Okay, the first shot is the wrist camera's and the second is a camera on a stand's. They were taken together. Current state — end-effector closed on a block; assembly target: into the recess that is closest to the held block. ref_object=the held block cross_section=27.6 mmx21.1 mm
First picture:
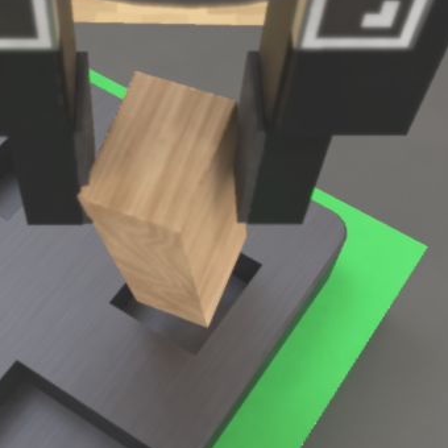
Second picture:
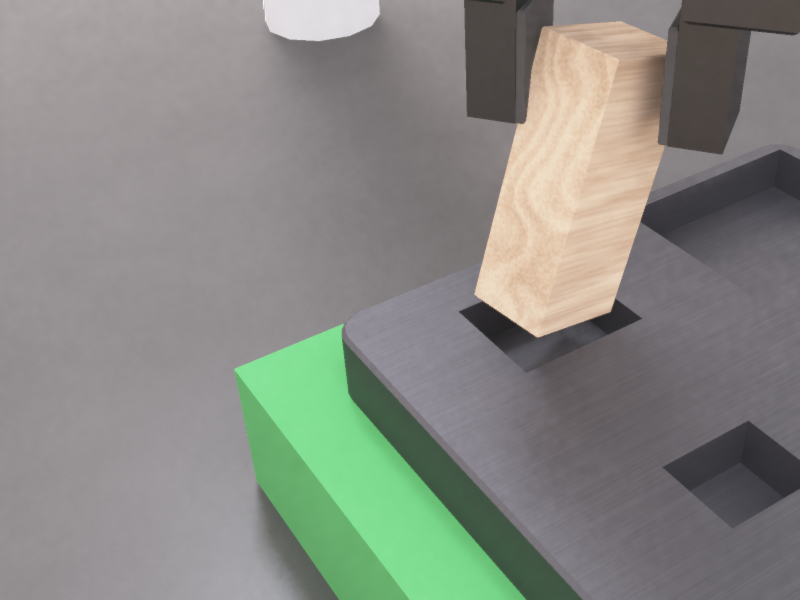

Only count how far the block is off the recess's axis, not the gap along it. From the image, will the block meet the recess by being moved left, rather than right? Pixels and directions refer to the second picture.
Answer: No
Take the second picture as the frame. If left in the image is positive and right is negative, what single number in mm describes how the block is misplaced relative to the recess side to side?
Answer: +1.7 mm
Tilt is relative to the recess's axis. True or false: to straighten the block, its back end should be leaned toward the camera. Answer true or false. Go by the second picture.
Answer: true
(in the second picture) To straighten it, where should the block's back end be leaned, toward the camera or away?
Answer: It should be leaned toward the camera.
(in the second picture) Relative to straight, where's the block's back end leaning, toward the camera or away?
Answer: It's leaning away from the camera.
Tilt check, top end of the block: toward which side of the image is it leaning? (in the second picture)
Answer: Right
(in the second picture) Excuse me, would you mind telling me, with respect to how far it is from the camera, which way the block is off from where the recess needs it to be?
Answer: Too near the camera
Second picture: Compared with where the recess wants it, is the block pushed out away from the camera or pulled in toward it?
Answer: Pulled in
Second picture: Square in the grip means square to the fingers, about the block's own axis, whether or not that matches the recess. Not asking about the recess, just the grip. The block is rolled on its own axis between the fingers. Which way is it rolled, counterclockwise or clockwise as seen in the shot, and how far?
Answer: Clockwise, 24°
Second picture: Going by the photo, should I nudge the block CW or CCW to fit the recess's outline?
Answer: Nudge it 10° CW.
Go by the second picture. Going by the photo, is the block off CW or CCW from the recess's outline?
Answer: It's off 10° CCW.
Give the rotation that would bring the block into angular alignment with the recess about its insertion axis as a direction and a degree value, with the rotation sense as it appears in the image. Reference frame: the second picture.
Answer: clockwise 10 deg
